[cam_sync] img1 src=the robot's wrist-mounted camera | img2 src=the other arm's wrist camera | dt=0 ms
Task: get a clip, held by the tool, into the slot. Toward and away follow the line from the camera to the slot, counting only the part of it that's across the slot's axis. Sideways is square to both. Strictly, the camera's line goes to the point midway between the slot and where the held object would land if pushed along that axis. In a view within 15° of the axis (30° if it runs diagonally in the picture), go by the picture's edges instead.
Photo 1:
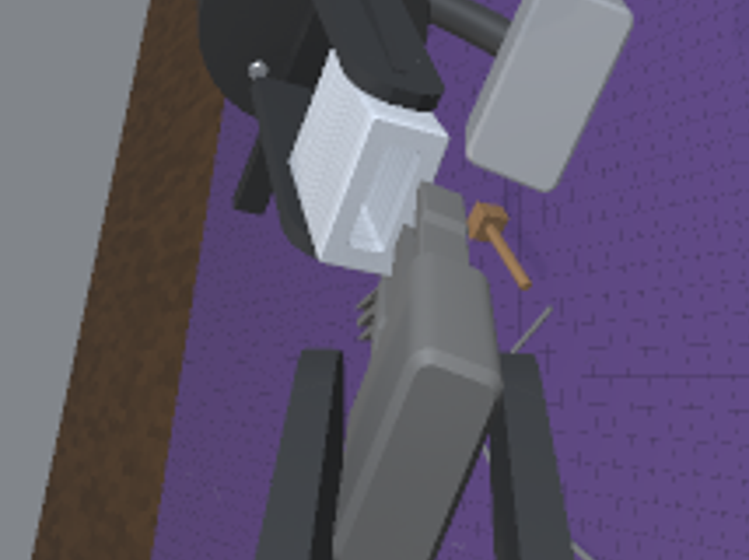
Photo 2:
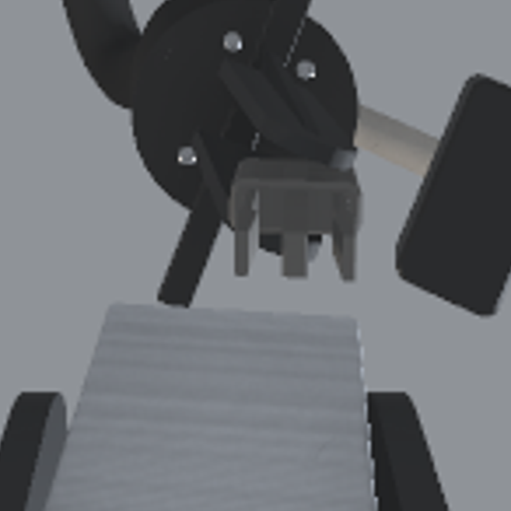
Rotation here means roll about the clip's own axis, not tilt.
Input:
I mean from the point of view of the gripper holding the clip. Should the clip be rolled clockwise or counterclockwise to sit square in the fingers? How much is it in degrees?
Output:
counterclockwise, 20 deg
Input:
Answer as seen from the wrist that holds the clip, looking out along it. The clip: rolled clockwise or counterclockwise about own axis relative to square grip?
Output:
clockwise
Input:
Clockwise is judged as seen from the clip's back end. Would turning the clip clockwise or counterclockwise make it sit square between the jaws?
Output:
counterclockwise
